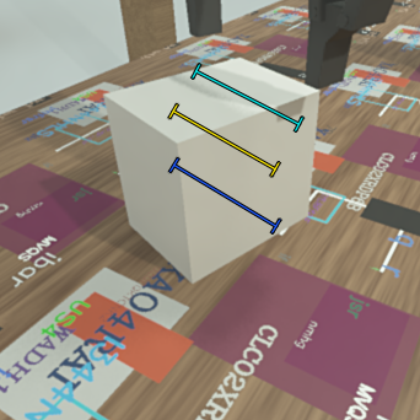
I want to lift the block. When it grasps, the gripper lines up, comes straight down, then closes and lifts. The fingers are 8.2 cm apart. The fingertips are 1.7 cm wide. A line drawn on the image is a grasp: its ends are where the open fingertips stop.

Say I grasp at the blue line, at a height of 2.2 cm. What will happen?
It's held firmly, and lifts cleanly.
